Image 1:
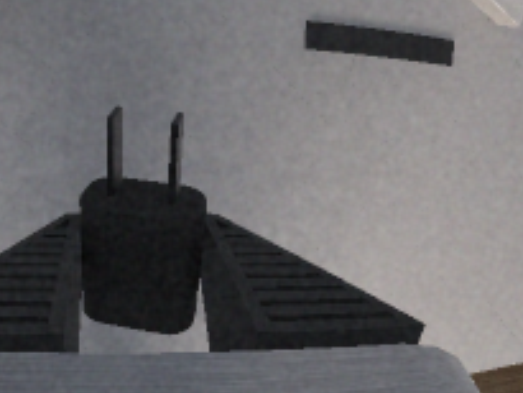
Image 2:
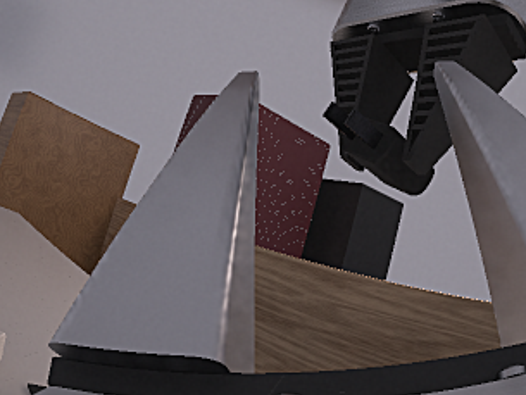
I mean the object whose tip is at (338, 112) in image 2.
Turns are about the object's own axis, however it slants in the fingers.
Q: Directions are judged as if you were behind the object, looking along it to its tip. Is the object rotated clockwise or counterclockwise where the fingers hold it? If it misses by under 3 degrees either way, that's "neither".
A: counterclockwise

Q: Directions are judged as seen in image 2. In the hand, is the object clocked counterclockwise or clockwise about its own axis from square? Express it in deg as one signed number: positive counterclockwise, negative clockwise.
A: -16
